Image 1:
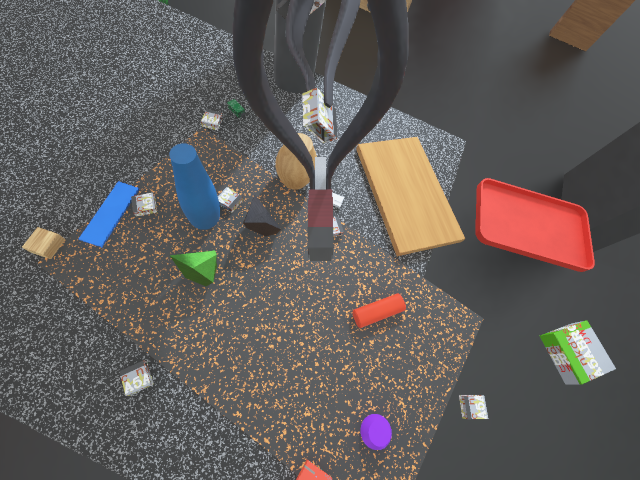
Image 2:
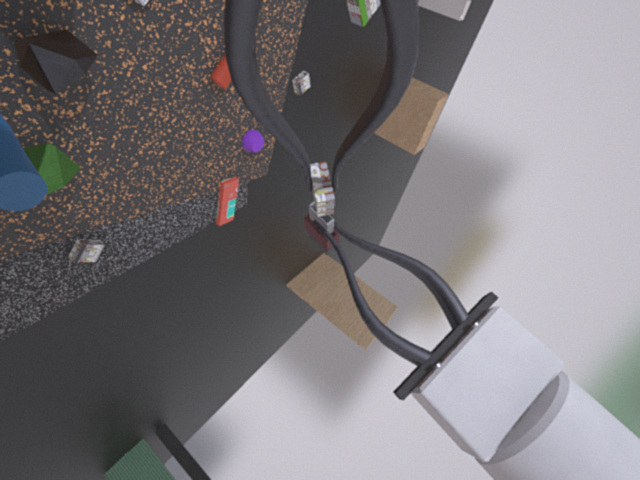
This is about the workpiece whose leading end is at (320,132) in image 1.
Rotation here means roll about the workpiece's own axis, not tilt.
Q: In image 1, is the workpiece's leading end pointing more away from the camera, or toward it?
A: toward
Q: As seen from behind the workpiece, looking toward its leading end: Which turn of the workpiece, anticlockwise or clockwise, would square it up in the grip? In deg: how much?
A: 11° clockwise
